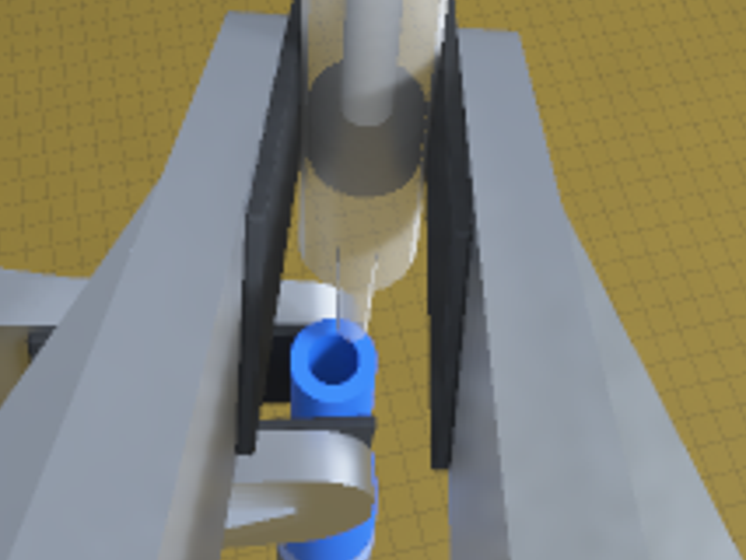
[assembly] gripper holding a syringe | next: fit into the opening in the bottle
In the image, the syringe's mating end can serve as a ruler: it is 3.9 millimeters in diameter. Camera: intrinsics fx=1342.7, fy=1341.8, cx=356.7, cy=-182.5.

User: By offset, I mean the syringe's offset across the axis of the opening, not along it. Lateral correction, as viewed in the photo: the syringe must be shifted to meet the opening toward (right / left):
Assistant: Left
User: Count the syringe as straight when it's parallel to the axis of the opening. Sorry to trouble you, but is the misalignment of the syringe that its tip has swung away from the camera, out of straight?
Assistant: No
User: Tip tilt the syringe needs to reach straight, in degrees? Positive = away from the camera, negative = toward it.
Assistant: +2°
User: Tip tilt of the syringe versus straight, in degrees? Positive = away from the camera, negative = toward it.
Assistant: -2°
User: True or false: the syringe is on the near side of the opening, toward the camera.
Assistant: False
